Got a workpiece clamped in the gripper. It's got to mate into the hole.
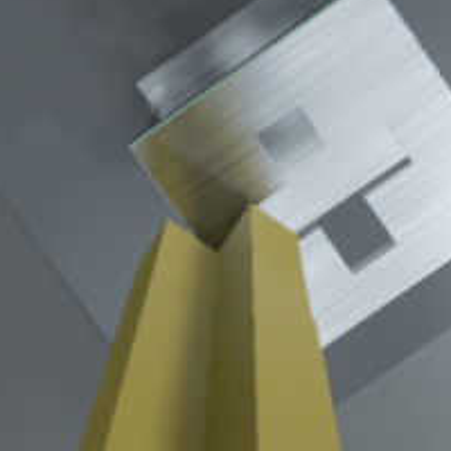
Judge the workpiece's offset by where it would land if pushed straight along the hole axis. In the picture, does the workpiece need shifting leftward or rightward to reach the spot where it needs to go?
It needs shifting rightward.

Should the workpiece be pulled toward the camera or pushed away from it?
pulled

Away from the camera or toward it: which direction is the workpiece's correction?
Toward the camera.

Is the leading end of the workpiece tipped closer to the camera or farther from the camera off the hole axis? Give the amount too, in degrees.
Farther, 6 deg

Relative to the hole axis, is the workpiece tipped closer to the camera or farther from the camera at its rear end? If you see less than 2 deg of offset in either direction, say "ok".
Closer

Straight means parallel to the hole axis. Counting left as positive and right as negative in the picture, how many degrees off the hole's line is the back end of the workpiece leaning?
4°

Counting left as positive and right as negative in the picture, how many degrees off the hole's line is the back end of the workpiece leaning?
4°

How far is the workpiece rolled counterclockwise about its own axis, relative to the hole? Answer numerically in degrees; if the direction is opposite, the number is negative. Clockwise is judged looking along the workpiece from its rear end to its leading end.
22

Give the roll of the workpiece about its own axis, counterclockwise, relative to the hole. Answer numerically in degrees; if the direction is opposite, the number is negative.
22
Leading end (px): (226, 289)
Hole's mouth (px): (326, 190)
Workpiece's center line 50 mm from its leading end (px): (219, 442)
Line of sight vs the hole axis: 23 deg
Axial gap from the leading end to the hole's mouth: 2.1 mm
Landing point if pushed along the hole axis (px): (225, 283)
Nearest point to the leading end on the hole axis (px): (328, 194)
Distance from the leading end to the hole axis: 26.9 mm
